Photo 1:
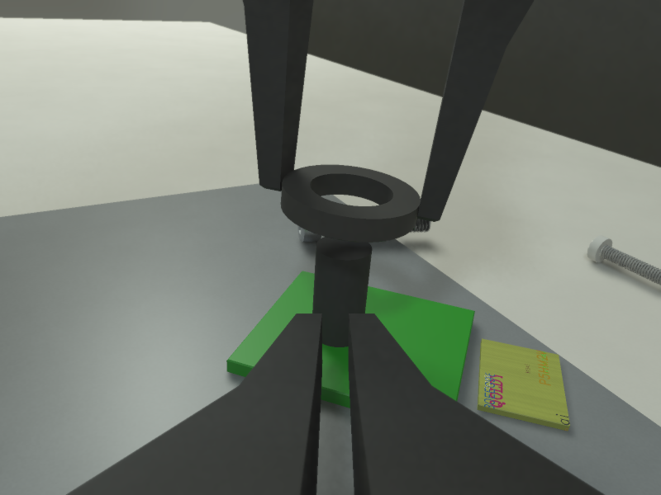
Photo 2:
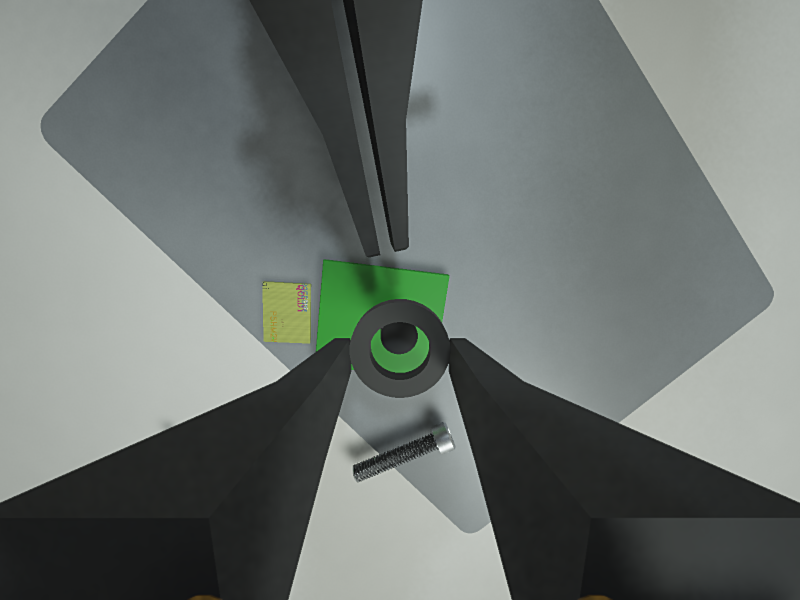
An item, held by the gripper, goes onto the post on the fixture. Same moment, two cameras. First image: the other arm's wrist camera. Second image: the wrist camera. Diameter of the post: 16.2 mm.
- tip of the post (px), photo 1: x=344, y=246
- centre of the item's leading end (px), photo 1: x=348, y=210
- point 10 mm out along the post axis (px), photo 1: x=346, y=215
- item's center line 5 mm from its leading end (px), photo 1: x=350, y=194
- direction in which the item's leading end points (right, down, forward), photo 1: [-0.12, 0.87, 0.47]
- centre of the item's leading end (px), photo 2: x=399, y=345
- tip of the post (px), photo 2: x=399, y=336
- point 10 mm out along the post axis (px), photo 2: x=400, y=344
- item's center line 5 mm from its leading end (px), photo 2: x=399, y=350
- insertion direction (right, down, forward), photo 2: [-0.06, -0.20, 0.98]
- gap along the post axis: 11 mm
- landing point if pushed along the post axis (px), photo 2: x=398, y=336
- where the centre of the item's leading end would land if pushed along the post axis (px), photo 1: x=345, y=246
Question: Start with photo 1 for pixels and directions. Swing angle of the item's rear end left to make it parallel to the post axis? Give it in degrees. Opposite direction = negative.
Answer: 3.4
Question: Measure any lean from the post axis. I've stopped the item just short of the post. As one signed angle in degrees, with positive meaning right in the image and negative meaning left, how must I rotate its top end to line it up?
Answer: -3.4°
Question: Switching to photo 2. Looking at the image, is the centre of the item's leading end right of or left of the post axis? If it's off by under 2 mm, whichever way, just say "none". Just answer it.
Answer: none
